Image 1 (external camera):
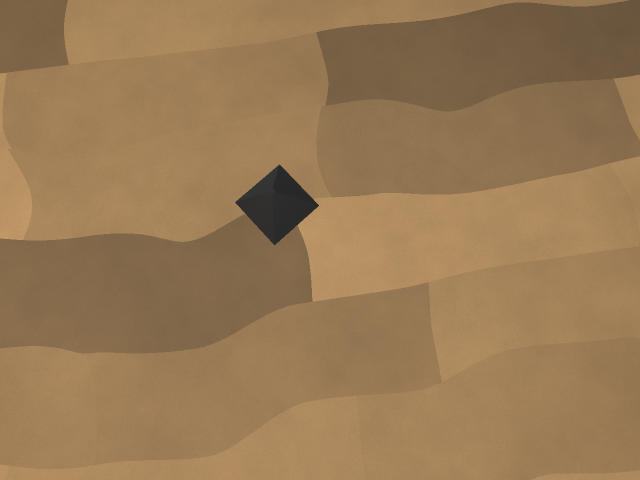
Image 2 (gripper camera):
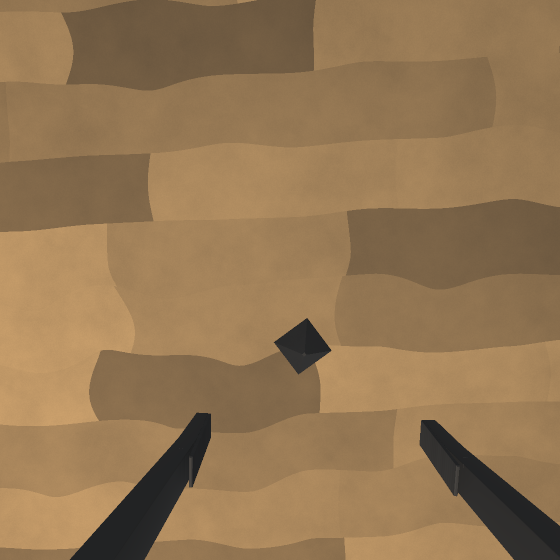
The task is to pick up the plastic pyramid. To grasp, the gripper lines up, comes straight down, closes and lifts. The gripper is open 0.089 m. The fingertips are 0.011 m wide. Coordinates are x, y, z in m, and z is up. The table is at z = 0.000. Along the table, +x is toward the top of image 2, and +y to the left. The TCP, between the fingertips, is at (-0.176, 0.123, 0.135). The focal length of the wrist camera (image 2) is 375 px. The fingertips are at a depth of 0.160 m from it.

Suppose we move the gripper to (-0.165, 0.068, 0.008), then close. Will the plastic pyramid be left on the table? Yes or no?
Yes

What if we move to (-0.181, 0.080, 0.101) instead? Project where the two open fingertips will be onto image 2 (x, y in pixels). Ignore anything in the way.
(308, 402) and (481, 408)

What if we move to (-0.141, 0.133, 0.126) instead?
(192, 338) and (394, 345)

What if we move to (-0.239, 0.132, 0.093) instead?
(212, 497) and (372, 503)

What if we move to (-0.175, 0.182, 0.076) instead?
(129, 374) and (282, 379)

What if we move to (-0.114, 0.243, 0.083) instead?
(10, 270) and (171, 274)

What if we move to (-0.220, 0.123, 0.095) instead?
(226, 466) and (390, 472)

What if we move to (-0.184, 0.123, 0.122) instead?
(217, 427) and (409, 433)
